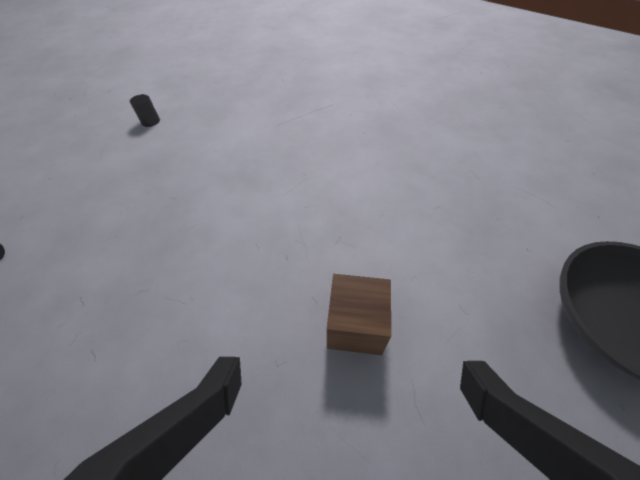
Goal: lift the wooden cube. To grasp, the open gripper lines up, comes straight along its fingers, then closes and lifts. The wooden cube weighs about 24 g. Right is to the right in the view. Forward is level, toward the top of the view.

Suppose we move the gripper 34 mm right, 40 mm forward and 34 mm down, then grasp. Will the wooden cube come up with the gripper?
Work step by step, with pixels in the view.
Open fingertips: [319, 313] and [480, 315]
Their height above the table: 20 mm
Way in: clear.
The fingers overlap it by 23 mm from their tips.
Width at the pads: 35 mm
Once gripped, the pads press on it head-on.
Weight: about 24 g
Center of mass: [357, 315]
The pads can hold that.
Answer: Yes.

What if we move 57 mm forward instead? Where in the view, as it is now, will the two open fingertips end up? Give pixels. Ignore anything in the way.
[256, 259] and [432, 261]

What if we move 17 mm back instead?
[235, 415] and [472, 421]

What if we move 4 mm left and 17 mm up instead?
[222, 360] and [466, 364]

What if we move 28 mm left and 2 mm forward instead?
[178, 364] and [394, 368]
